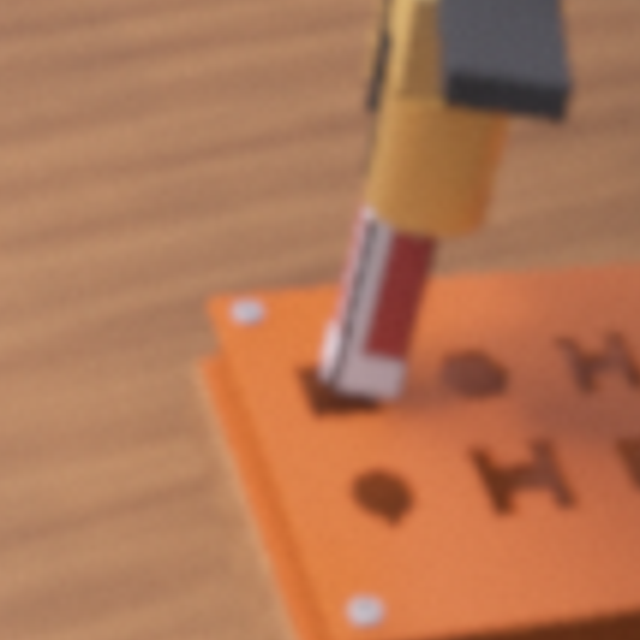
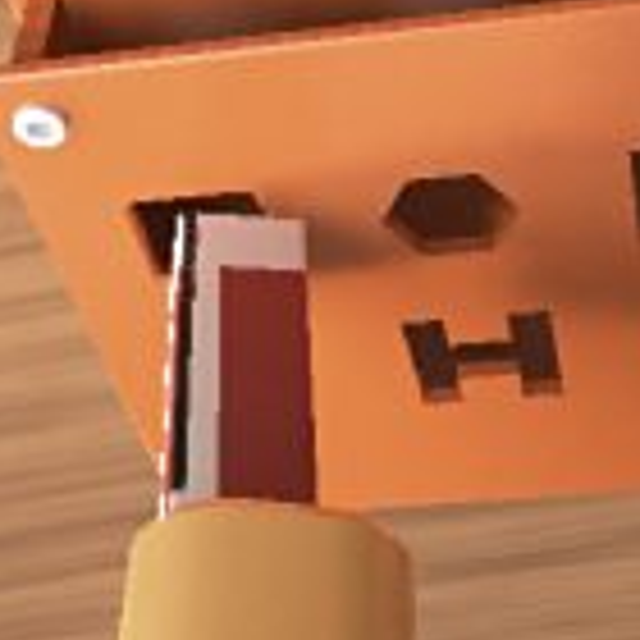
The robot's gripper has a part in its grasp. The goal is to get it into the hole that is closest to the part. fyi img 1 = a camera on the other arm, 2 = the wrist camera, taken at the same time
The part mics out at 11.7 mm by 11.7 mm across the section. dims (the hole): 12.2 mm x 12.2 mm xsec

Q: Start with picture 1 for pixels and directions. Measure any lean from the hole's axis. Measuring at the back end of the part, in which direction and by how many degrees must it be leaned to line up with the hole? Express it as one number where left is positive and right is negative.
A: +1.9°
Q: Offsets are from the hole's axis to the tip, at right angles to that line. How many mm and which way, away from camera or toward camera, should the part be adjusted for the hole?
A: 1.5 mm toward the camera.
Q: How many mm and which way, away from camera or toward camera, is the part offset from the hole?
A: 1.5 mm away from the camera.
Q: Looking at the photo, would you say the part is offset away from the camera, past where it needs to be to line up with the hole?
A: Yes
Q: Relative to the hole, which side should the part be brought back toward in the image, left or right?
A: Left
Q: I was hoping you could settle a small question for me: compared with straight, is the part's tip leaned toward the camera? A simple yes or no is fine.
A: Yes
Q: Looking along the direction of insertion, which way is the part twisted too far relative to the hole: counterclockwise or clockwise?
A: clockwise
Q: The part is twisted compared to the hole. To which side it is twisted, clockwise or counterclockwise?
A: Clockwise
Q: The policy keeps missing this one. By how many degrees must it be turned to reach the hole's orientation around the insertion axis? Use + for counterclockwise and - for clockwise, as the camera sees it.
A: 18.2°
